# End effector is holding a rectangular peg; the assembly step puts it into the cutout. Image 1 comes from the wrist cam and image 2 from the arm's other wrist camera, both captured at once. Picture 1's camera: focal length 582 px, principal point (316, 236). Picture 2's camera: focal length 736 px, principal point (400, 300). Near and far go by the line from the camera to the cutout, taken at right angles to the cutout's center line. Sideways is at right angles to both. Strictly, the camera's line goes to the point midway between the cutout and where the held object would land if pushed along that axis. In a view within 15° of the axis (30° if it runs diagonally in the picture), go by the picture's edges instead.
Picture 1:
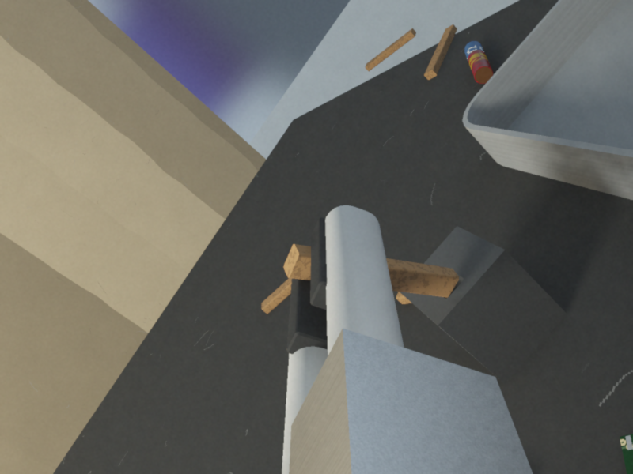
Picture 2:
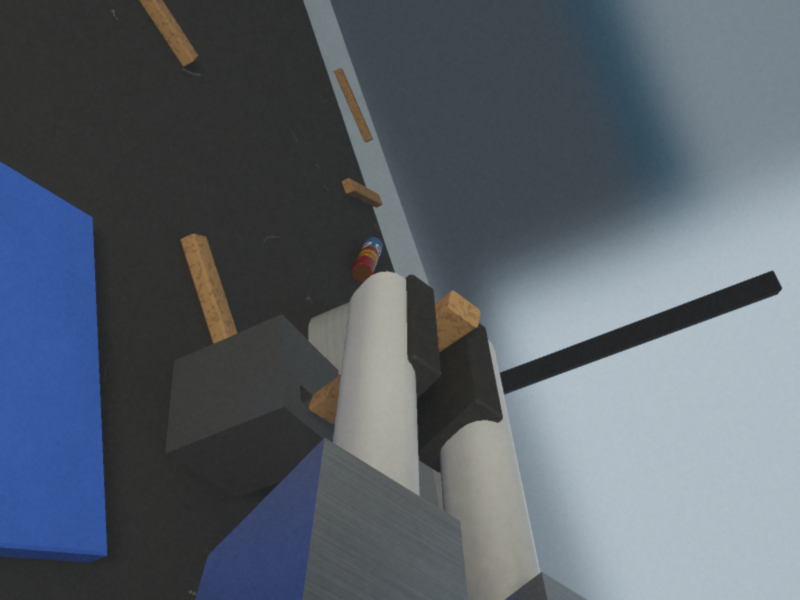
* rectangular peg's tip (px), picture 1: (449, 282)
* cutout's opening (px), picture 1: (451, 286)
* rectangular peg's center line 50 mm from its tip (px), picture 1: (301, 262)
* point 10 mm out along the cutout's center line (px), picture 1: (430, 267)
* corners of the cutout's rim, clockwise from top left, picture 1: (455, 273), (464, 278), (446, 299), (438, 292)
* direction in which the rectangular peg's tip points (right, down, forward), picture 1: [0.88, 0.14, 0.46]
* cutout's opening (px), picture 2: (308, 400)
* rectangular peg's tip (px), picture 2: (324, 408)
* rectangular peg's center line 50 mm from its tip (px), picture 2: (454, 315)
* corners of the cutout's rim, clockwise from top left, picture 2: (299, 383), (316, 398), (317, 417), (300, 402)
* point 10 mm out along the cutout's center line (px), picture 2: (343, 387)
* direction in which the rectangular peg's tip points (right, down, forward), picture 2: [-0.60, 0.48, 0.64]
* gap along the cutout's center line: 4.2 mm
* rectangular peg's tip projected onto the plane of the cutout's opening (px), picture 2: (309, 414)
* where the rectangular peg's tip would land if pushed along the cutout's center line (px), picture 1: (457, 290)
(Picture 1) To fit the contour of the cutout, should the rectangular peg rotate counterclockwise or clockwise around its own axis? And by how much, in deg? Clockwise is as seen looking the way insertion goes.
counterclockwise, 16°
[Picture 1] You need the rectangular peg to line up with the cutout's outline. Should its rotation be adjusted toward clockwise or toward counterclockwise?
It should be adjusted toward counterclockwise.
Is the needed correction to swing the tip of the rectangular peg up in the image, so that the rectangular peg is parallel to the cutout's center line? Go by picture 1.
no
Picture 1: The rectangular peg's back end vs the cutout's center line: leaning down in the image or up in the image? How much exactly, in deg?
down, 27°
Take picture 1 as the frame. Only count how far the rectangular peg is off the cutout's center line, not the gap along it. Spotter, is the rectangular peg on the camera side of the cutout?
Yes
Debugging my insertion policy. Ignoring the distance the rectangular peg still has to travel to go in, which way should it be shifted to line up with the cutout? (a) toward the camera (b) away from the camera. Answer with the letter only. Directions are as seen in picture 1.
b
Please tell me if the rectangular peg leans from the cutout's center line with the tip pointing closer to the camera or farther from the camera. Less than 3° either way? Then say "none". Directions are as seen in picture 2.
farther
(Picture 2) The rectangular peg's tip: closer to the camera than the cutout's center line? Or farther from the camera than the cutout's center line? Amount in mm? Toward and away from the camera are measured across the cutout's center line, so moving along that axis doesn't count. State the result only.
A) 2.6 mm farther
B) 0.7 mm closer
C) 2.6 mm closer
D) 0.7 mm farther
C
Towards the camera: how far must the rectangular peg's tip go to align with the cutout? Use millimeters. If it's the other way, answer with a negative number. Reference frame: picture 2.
-2.6
